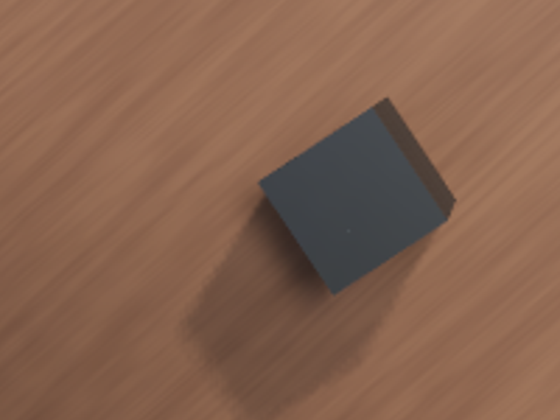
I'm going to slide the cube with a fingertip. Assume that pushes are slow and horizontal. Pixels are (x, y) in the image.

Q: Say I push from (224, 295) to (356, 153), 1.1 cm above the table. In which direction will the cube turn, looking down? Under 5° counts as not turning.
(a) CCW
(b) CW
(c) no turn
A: b
